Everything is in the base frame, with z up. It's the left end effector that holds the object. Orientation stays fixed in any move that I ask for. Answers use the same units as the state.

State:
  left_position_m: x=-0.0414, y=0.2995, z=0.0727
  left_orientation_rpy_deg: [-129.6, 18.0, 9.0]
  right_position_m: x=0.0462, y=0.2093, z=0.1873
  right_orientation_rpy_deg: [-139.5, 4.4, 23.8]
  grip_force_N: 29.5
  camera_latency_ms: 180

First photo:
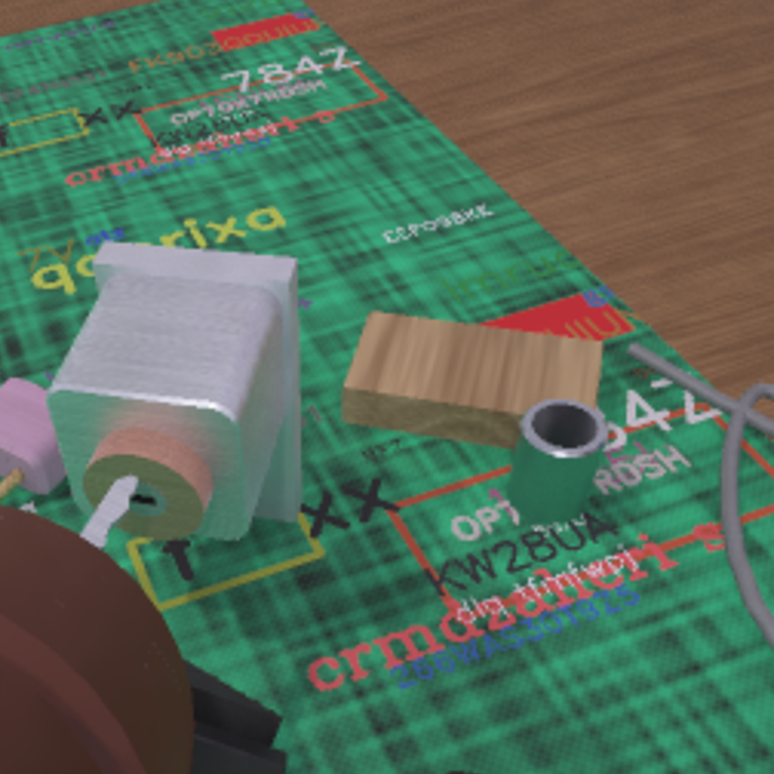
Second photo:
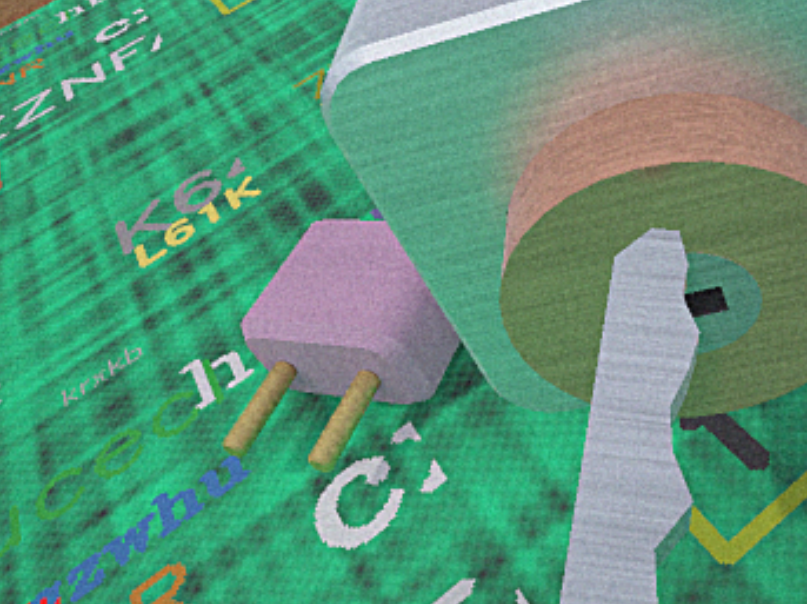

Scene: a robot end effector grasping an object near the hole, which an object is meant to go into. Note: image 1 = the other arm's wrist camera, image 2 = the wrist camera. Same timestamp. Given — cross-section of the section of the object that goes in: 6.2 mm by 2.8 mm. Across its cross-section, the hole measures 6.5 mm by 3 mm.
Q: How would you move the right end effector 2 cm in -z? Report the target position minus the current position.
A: x=0.0000, y=0.0000, z=-0.0200
